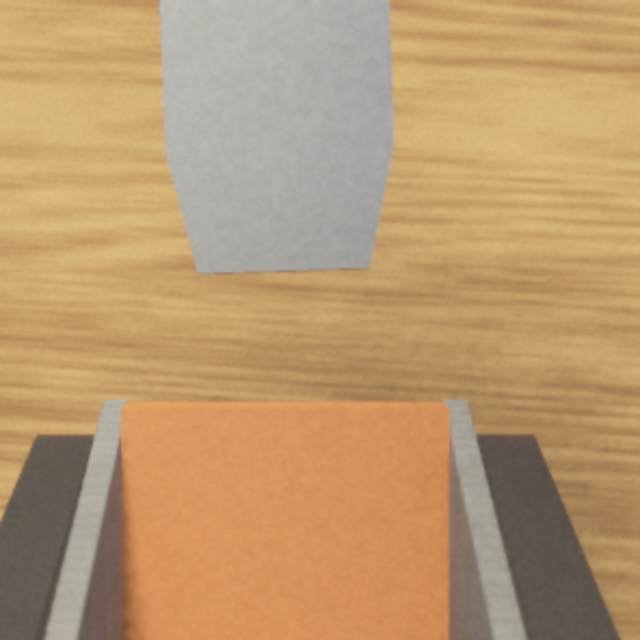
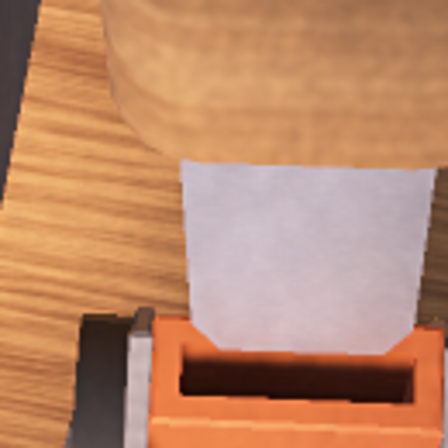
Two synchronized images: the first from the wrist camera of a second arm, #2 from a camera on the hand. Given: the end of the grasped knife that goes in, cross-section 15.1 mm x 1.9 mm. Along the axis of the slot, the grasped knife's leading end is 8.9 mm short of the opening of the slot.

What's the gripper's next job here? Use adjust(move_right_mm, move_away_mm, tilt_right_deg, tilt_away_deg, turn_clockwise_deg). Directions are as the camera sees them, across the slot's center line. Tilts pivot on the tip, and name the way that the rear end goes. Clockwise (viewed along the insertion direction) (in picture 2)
adjust(0.0, 0.5, 2, 0, 0)
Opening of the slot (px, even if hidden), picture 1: (285, 405)
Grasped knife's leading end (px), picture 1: (283, 271)
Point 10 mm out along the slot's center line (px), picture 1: (285, 255)
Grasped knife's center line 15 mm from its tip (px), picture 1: (276, 44)
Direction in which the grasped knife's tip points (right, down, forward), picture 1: [0.03, 1.00, 0.03]
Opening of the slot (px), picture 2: (298, 373)
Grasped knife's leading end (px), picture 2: (301, 345)
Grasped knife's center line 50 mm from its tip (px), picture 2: (310, 100)
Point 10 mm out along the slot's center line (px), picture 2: (304, 334)
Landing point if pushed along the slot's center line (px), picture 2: (296, 380)
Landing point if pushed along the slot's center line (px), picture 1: (283, 404)
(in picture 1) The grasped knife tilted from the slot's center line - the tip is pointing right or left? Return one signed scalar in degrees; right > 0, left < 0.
2
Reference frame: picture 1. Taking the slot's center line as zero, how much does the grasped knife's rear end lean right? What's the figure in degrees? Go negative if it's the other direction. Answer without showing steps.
-2
